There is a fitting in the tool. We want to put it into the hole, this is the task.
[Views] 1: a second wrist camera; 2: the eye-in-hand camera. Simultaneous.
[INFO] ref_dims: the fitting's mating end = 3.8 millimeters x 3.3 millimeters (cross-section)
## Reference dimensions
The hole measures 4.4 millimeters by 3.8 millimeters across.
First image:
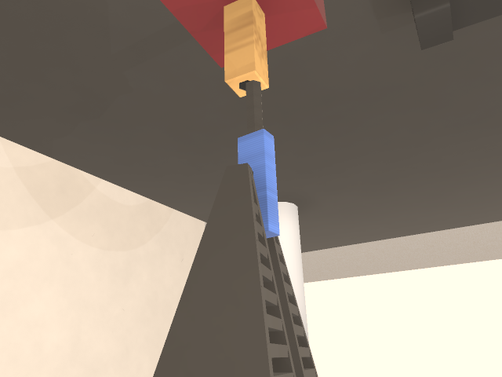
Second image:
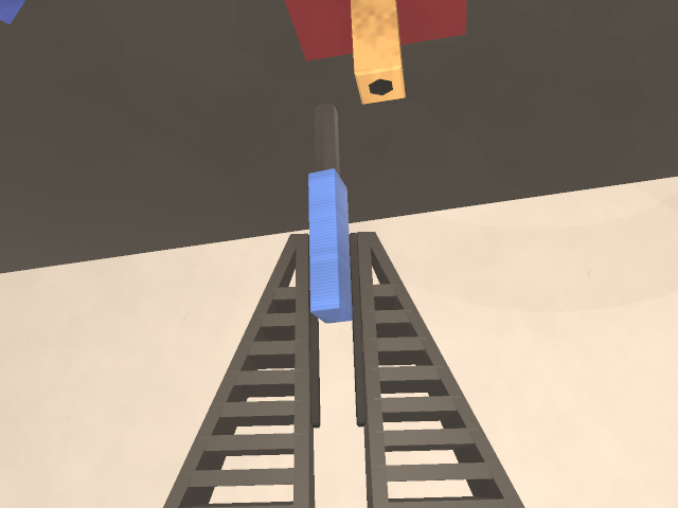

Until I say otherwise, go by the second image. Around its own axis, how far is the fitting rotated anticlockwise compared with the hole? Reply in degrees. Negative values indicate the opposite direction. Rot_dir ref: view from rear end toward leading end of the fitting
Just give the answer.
7

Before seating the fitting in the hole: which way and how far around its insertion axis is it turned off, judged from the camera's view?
counterclockwise 7°

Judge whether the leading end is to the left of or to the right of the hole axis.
left

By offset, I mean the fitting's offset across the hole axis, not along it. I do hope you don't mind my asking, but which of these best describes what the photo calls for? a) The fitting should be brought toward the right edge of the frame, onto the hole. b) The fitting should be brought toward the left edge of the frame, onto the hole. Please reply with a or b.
a

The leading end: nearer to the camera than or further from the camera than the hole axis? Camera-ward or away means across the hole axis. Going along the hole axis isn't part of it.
nearer

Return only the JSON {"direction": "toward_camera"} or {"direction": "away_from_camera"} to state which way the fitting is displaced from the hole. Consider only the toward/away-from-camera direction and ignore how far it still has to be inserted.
{"direction": "toward_camera"}

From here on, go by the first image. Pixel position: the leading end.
(253, 84)

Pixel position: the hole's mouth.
(247, 85)

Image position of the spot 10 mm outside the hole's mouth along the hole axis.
(248, 119)

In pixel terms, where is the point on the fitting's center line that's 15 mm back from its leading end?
(255, 144)

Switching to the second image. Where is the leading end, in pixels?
(326, 110)

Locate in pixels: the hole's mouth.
(380, 87)

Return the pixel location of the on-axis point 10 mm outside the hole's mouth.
(384, 135)

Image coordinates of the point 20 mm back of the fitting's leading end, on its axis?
(329, 219)

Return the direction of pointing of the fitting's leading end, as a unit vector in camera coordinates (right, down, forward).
[-0.03, -0.93, 0.38]

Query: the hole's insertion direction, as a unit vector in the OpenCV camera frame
[-0.03, -0.93, 0.37]

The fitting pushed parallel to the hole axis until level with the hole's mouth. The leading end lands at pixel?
(324, 73)

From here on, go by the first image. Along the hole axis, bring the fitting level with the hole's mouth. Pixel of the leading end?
(252, 57)
